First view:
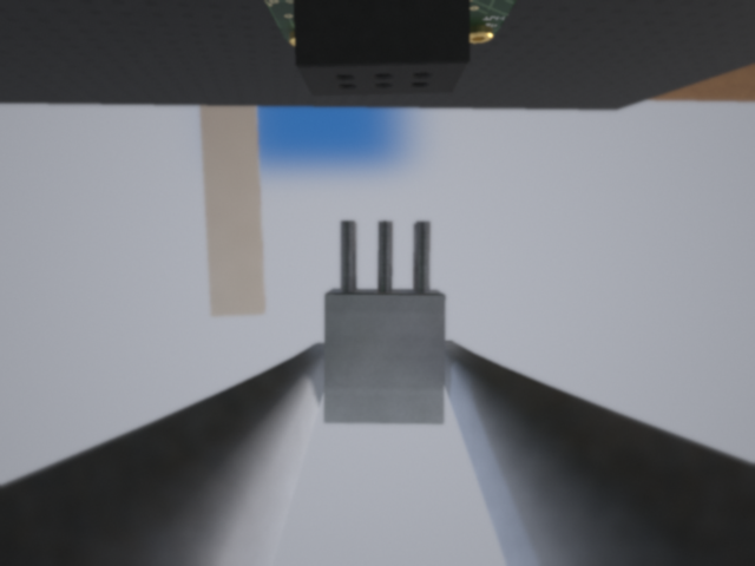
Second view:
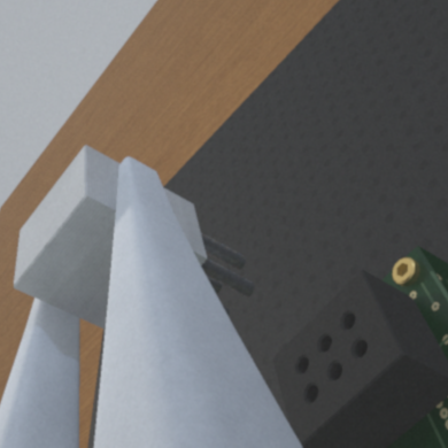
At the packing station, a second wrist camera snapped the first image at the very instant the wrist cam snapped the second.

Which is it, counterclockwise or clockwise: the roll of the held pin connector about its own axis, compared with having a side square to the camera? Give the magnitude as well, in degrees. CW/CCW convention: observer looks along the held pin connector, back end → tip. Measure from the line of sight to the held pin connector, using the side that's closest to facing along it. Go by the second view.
33.5 deg clockwise

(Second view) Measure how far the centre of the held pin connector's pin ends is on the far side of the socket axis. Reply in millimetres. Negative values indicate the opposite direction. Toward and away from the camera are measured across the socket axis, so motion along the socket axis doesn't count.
0.1

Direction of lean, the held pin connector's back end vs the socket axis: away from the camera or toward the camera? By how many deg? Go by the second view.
3.8 deg toward

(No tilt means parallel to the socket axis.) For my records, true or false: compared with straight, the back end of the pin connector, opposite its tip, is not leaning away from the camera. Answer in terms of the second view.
True

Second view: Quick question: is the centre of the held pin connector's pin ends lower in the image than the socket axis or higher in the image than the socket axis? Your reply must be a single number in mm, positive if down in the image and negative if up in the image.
0.0
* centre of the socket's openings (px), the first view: (382, 81)
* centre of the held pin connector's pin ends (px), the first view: (385, 222)
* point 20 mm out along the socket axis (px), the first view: (384, 176)
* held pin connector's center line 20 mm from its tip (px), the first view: (384, 312)
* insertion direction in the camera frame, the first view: [-0.02, -0.99, -0.11]
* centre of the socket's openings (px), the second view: (329, 356)
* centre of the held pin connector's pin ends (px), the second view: (221, 300)
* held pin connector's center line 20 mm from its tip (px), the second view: (144, 261)
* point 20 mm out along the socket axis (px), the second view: (258, 319)
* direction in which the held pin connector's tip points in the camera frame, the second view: [0.82, 0.48, 0.31]
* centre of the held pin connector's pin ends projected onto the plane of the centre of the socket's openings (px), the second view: (329, 356)
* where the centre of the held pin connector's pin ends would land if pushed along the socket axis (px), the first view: (382, 81)
